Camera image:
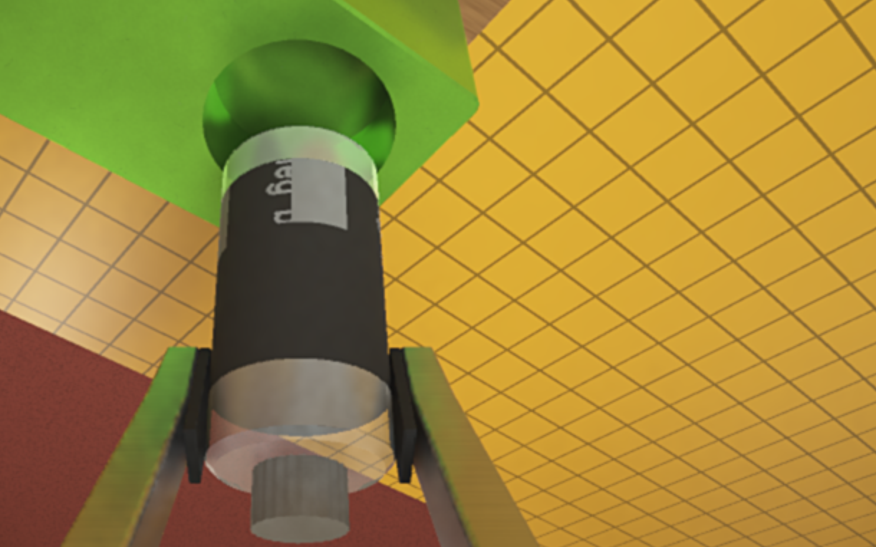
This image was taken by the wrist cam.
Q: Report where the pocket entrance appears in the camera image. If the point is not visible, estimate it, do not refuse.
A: (298, 130)
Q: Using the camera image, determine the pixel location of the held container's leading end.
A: (299, 176)
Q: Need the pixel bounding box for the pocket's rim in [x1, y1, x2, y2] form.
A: [203, 39, 395, 205]
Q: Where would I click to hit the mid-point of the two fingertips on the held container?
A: (299, 372)
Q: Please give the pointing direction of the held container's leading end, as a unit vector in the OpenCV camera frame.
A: [0.00, -0.87, 0.49]
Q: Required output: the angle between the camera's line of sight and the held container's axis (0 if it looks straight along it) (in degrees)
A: 48 degrees
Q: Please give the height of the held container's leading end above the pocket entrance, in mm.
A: 7.1 mm
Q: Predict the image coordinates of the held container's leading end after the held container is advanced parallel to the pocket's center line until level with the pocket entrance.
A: (300, 159)
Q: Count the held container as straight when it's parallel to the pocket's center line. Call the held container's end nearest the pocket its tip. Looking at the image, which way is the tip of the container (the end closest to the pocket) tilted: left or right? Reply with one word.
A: left
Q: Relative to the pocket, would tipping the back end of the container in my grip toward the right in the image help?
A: No
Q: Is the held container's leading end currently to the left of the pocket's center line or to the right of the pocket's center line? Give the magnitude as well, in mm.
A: Right, 0.9 mm
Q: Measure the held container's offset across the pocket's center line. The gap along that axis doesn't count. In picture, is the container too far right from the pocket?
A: Yes
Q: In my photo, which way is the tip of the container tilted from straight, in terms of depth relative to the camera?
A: Toward the camera
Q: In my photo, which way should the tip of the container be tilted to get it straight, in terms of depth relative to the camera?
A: Away from the camera
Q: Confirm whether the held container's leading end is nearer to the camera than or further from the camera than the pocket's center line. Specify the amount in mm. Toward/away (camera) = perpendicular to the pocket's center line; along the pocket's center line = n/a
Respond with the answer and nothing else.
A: Further, 8.9 mm
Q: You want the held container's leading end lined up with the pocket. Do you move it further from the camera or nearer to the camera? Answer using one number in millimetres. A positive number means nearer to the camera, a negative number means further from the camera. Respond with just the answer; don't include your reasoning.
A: 8.9
